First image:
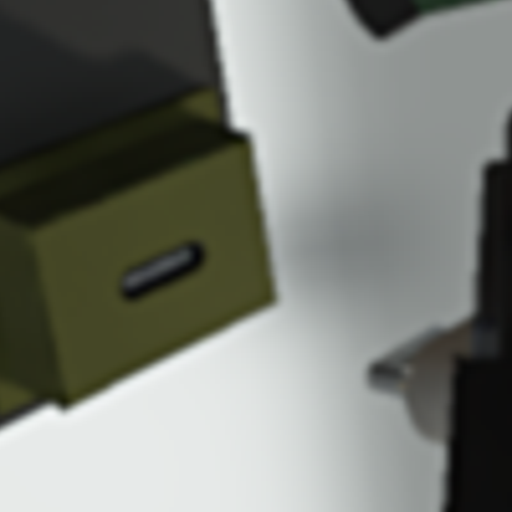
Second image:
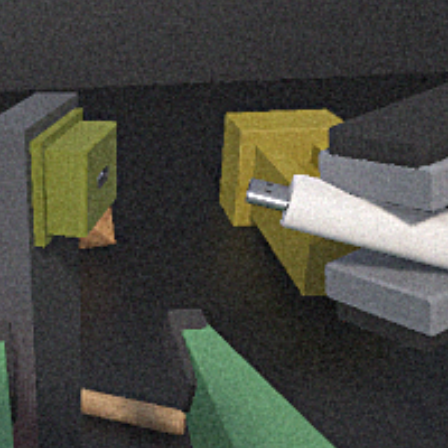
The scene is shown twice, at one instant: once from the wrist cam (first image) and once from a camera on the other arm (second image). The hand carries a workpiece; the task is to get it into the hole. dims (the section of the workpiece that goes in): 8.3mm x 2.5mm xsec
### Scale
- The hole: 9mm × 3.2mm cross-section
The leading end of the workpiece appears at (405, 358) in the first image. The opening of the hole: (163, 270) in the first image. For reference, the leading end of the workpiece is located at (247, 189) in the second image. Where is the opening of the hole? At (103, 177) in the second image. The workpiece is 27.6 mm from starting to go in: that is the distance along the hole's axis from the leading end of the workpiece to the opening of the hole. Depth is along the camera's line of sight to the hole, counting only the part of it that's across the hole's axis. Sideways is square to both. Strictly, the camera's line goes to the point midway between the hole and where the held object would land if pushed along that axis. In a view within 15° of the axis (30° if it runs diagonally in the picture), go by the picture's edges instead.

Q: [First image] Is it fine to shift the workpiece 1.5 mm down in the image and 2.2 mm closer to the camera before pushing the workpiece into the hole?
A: Not yet. Tilt the workpiece's rear end 8 deg down in the image and 9 deg farther from the camera, pivoting on its tip. Then make that move, and guide it straight in.
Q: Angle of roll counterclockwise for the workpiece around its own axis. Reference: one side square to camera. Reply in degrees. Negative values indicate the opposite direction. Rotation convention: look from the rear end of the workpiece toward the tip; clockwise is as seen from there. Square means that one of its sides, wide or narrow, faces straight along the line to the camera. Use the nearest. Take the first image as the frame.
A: 35
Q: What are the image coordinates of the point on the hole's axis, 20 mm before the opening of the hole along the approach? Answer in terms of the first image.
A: (313, 338)
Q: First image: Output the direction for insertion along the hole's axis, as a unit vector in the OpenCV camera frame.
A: [-0.72, -0.20, 0.67]
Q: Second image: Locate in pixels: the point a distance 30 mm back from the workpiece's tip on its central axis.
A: (431, 234)
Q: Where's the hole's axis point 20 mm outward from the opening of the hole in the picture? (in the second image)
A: (206, 184)
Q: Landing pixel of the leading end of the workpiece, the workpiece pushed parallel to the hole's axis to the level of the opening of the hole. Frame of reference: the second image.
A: (99, 179)
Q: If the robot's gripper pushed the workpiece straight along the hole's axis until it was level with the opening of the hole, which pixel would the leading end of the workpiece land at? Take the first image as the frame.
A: (189, 262)
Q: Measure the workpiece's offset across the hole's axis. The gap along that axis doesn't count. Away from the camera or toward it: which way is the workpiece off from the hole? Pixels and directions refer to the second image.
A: toward
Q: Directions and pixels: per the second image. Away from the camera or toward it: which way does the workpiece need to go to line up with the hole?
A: away
